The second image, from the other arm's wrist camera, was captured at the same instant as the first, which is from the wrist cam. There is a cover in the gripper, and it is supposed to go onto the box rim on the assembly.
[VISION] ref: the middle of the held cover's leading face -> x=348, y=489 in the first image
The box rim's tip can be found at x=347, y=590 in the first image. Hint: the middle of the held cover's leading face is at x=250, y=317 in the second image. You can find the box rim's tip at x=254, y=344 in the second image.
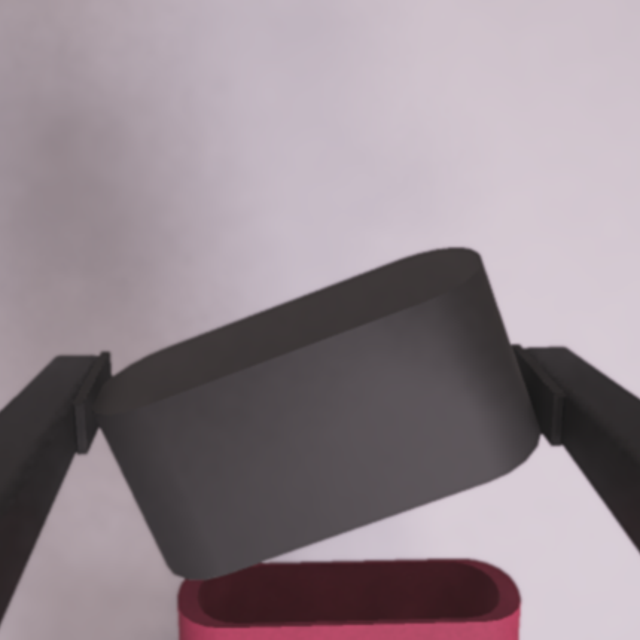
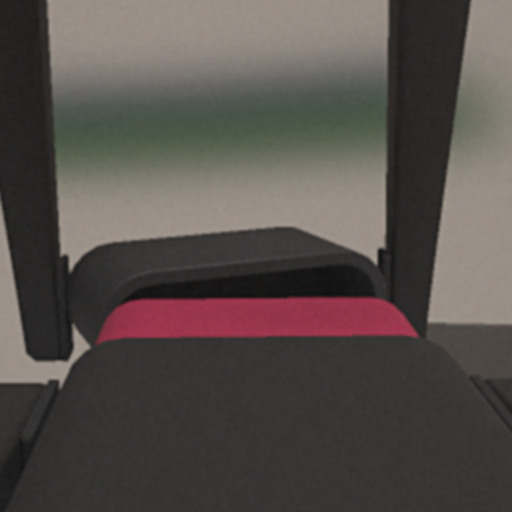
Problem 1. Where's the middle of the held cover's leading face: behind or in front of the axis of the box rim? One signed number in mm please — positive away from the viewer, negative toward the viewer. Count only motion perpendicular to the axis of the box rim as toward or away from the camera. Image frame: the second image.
0.2
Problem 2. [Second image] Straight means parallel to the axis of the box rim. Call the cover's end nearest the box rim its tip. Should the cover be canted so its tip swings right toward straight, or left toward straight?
Left
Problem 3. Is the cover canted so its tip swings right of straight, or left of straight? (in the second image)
Right
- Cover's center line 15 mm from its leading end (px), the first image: x=305, y=386
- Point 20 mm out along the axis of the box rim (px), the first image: x=348, y=450
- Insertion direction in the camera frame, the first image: [0.02, 0.97, 0.24]
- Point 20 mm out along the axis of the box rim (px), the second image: x=249, y=307
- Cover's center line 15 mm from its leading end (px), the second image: x=217, y=295
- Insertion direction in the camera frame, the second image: [-0.01, 0.22, -0.97]
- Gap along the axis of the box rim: 14.5 mm
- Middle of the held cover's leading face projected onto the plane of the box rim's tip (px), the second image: x=254, y=345
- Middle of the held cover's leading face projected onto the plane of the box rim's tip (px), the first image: x=347, y=589
